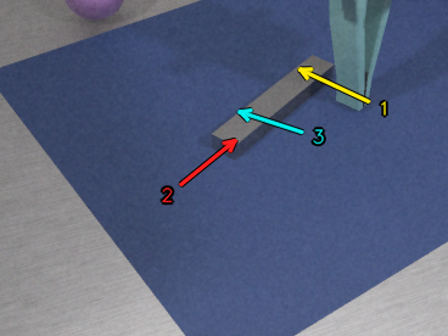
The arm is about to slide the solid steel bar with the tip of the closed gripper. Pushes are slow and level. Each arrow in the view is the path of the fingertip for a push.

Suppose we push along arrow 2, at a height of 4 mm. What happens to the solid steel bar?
It slides along with almost no turn.
